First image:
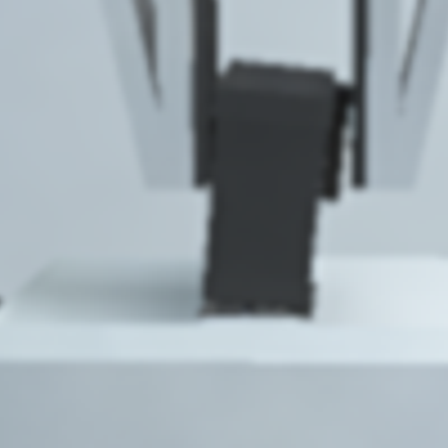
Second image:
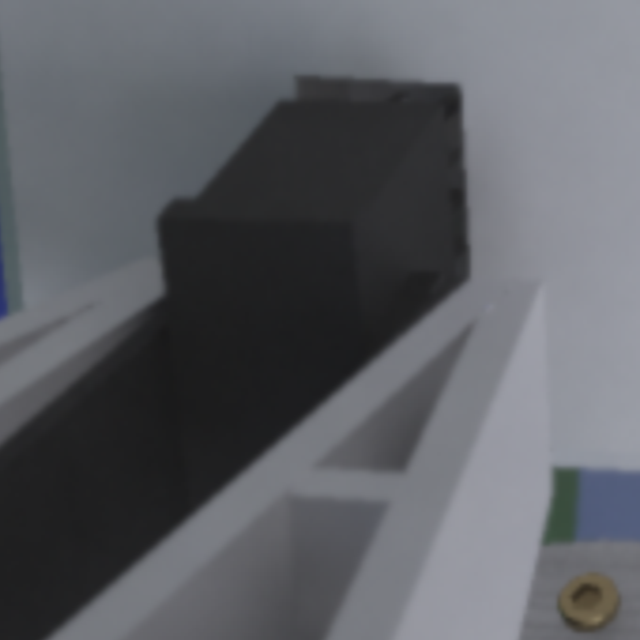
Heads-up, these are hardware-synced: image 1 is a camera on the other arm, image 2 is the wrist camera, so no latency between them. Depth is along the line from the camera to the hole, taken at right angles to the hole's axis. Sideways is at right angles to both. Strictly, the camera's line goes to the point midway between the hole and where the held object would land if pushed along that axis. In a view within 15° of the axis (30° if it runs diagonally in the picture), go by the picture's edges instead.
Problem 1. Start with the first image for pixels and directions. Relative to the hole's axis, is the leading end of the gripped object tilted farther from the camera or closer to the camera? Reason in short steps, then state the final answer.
If it were straight, the gripped object would be seen about 81° from end-on
It's seen about 76° from end-on
Its tail end leans 81 - 76 = 5° closer to the camera, so its leading end points farther from the camera
So: Farther
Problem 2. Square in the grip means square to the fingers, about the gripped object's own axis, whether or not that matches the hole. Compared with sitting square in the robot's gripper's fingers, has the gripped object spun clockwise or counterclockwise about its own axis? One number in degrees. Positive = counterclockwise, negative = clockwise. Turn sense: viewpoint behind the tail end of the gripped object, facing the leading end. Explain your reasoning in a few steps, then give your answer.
Across its leading end, its midline runs from (209, 276) to (311, 286)
Square in the fingers, that would run from (209, 276) to (311, 286)
So it's rolled about 0°
So: 0
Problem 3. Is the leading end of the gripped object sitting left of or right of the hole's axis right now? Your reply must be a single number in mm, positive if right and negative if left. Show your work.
Leading end at (260, 281), hole at (260, 298)
Gap along the axis ≈ 1.3 mm
Pushed straight in, it lands at (260, 299)
Its miss has a component of 0.0 px left
Scale that way ≈ 13.65 px/mm
Offset = 0.0 / 13.65 = 0.0 mm
So: 0.0
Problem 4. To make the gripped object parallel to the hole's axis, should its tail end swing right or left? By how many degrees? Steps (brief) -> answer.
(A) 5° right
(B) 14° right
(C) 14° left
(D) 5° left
Leading end at (260, 281)
10 mm back along its center line: (273, 145)
If it were straight, that would be at (260, 144)
The difference has a component of 13.0 px right
At about 13.98 px/mm, that's 13.0 / 13.98 = 0.9 mm
Its tail end leans asin(0.9 / 10) = 5° that way, so its leading end points left
So: D
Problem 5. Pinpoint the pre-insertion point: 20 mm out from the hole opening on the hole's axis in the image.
(259, 19)
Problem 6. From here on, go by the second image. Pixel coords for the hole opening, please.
(387, 237)
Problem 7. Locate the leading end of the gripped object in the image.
(376, 247)
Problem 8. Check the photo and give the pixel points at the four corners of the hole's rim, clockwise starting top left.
(294, 74), (461, 83), (476, 394), (315, 385)
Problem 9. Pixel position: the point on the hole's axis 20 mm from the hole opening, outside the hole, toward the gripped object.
(194, 414)
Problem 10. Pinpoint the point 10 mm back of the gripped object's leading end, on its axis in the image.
(309, 346)
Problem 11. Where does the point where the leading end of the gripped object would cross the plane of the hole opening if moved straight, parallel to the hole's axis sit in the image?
(387, 238)
